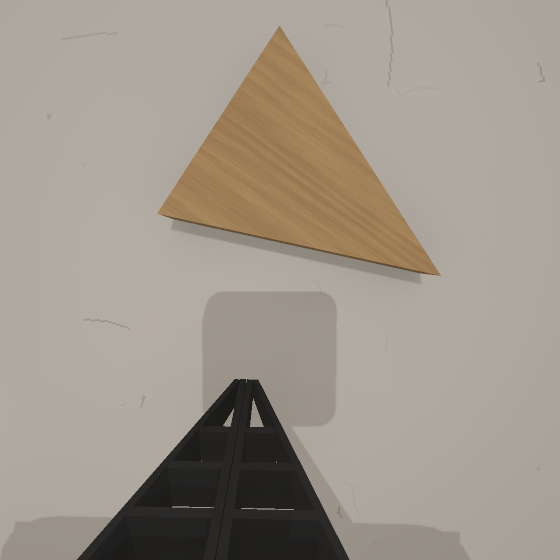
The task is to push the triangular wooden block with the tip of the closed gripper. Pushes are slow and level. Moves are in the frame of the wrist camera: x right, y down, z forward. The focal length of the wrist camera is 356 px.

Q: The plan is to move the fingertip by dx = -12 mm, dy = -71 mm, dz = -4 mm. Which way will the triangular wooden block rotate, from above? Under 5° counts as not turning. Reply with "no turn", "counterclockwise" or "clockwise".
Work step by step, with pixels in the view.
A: The push goes from (246, 388) to (202, 148).
In the view, it goes mostly up.
The center of mass is at (292, 179).
The push's line passes left of the center of mass.
Pushing up, left of the center of mass, turns it clockwise.
Answer: clockwise
